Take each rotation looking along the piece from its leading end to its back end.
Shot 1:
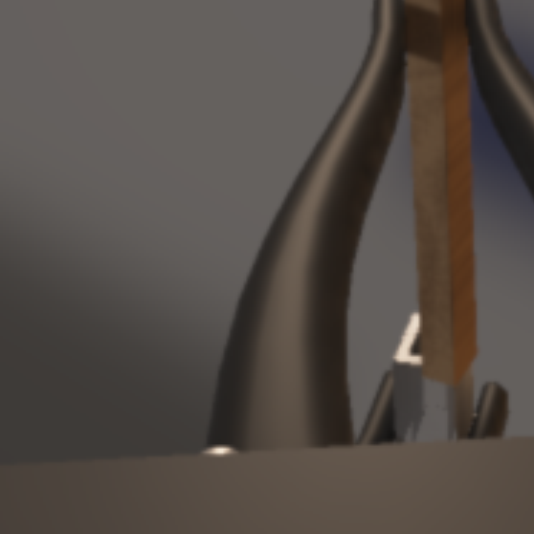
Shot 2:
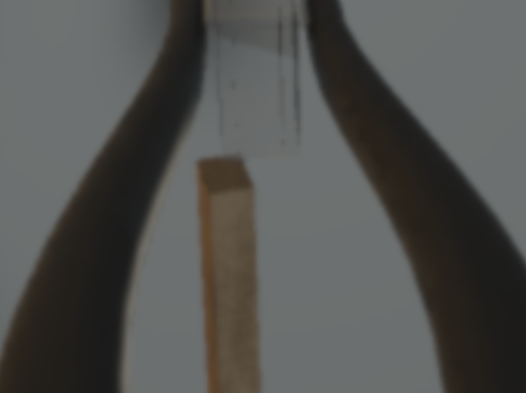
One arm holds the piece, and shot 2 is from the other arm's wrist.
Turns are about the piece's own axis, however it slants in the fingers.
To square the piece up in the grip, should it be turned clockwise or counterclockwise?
clockwise
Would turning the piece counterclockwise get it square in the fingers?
no
